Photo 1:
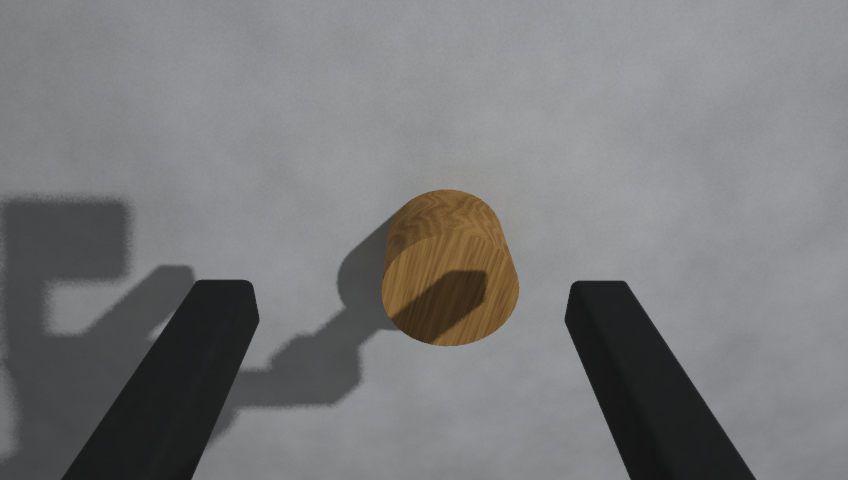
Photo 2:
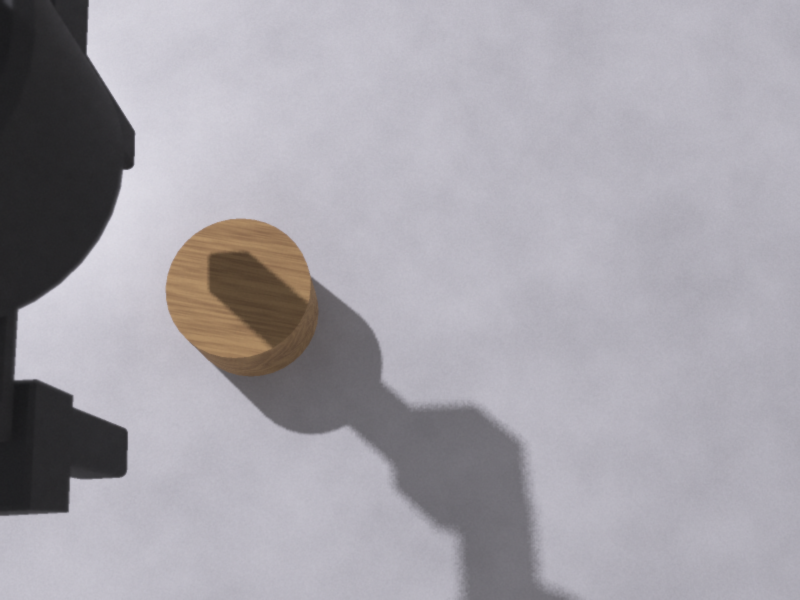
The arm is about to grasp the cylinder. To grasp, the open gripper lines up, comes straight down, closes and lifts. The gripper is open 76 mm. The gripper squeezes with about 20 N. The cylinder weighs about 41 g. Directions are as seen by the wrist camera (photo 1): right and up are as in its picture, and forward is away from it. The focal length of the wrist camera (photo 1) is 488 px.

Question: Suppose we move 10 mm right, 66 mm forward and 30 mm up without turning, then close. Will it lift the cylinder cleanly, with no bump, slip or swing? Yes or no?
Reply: No
